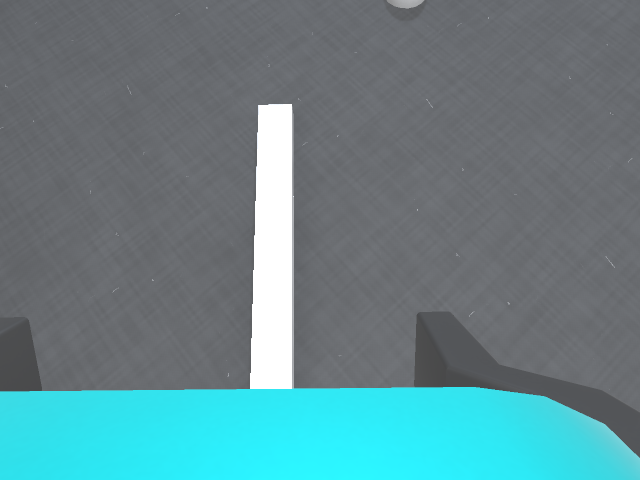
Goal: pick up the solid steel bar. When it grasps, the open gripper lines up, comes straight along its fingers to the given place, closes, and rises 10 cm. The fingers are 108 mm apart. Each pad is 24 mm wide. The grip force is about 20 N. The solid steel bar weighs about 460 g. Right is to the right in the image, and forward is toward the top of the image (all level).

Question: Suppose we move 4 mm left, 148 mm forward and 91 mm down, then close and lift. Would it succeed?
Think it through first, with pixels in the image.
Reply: Open fingertips: (185, 108) and (360, 104)
Their height above the table: 38 mm
Way in: clear.
Between the pads: nothing. They close 21 mm short of it.
Answer: No

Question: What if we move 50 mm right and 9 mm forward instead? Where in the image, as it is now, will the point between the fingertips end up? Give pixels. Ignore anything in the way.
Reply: (398, 319)

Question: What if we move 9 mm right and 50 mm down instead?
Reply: (277, 356)
